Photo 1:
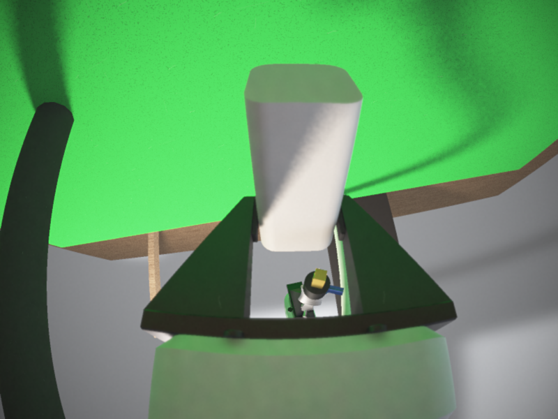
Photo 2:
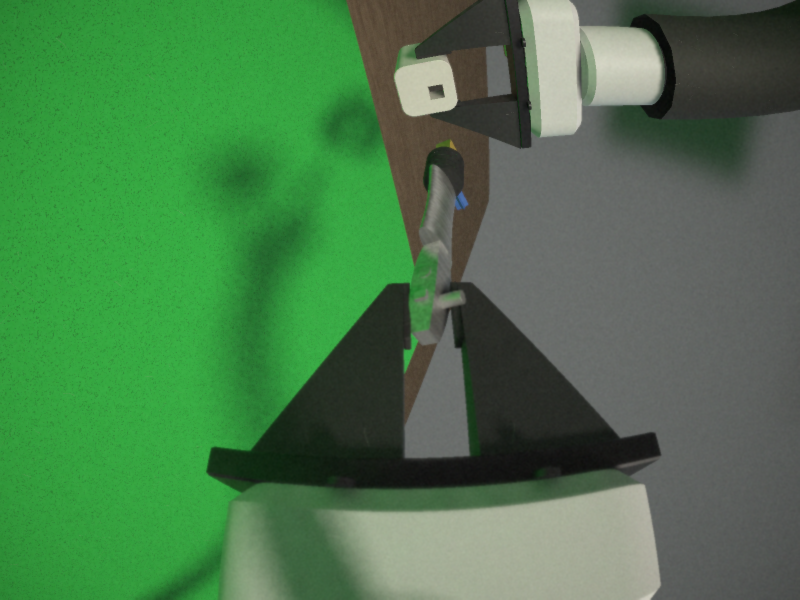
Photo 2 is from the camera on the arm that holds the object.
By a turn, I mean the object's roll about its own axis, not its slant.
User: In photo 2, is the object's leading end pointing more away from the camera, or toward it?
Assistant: Away
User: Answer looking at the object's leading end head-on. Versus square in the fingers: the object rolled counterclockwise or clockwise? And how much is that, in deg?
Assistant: Clockwise, 28 deg
